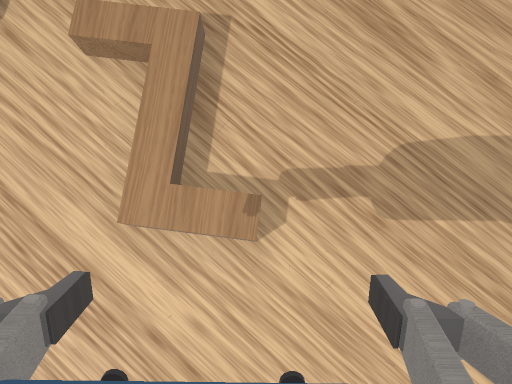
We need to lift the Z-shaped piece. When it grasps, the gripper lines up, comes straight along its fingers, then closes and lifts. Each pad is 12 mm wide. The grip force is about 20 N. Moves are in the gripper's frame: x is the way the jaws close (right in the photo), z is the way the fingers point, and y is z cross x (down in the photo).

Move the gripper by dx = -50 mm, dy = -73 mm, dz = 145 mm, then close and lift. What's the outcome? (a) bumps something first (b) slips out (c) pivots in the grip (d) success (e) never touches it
d

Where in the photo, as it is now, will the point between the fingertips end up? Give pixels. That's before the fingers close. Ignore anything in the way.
(176, 93)

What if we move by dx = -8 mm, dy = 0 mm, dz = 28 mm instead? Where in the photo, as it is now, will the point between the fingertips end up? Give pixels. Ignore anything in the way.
(217, 254)

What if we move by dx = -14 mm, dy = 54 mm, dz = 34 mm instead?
(210, 344)
